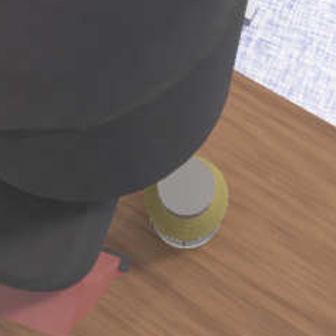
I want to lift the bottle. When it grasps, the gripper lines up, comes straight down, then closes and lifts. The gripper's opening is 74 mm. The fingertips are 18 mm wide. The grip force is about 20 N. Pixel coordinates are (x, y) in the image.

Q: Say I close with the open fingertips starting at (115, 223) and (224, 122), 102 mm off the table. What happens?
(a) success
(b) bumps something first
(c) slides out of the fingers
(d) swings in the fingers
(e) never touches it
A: a
